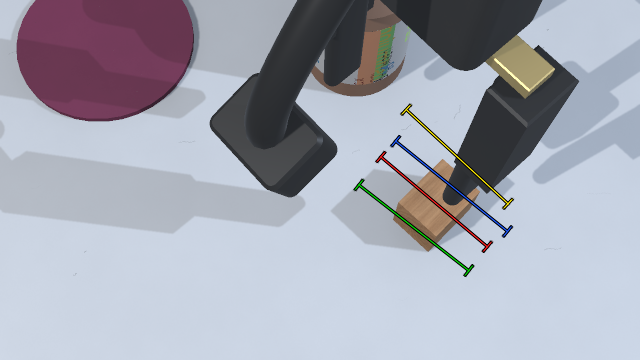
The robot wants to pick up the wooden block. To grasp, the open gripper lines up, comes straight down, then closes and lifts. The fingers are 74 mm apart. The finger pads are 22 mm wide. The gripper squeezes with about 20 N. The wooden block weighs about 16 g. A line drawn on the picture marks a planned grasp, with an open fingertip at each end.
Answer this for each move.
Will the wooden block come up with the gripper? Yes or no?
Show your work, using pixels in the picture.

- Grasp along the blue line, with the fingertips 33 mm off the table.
Open fingertips: (395, 141) and (507, 231)
Way in: clear.
Between the pads: nothing. They close 4 mm short of it.
Answer: No
